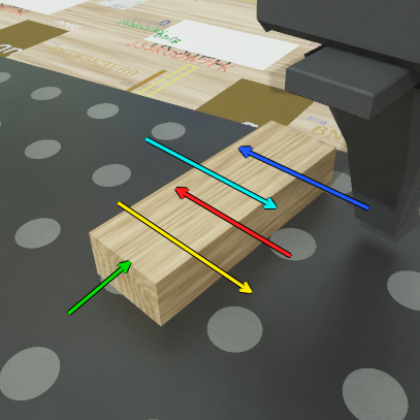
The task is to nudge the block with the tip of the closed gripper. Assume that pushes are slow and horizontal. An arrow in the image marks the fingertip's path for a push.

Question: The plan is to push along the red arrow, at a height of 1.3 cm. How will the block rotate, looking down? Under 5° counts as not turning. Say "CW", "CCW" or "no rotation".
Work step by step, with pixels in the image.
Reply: The push goes from (289, 255) to (177, 189).
In the image, it goes mostly left.
The center of mass is at (225, 206). Projected to the push's height, it's at (225, 196).
The push's line passes below the center of mass.
Pushing left, below the center of mass, turns it clockwise.
Answer: CW
